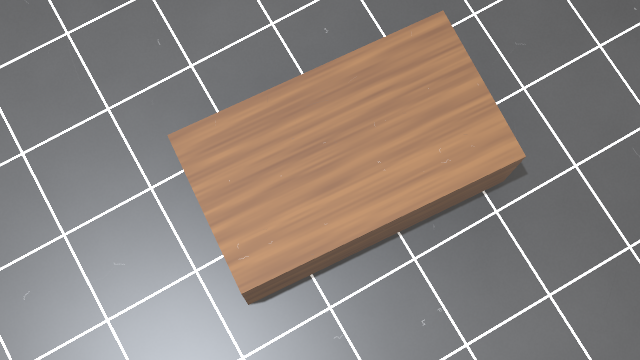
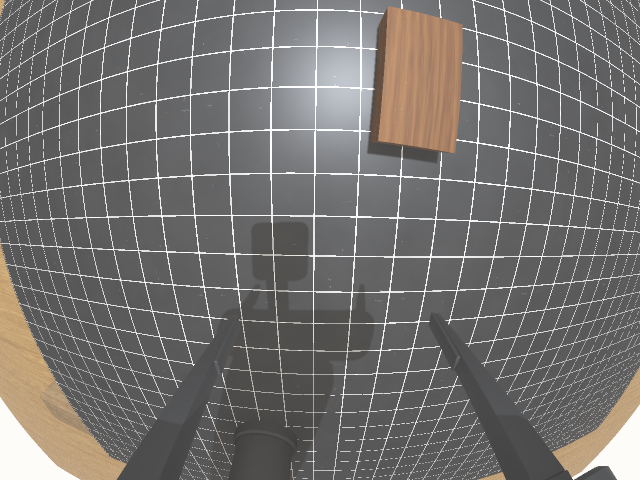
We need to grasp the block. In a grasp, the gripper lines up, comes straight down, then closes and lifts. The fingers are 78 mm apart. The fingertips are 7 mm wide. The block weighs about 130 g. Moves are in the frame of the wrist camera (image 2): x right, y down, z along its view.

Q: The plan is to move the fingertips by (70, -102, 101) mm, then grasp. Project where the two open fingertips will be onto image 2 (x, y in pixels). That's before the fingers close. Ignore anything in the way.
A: (368, 150) and (459, 155)

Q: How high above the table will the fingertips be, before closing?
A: 9 mm

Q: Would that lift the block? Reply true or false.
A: false

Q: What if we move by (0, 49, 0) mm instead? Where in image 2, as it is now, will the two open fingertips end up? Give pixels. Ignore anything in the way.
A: (248, 419) and (418, 416)

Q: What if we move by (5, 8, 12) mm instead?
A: (257, 330) and (428, 327)

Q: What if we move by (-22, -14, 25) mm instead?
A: (210, 279) and (368, 279)

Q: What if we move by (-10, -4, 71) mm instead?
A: (254, 284) and (374, 283)

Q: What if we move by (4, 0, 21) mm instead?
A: (258, 309) and (420, 307)

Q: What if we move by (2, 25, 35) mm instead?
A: (262, 347) and (406, 345)

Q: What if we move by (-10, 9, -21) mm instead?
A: (199, 359) and (423, 361)

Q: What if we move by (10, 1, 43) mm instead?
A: (278, 301) and (418, 299)
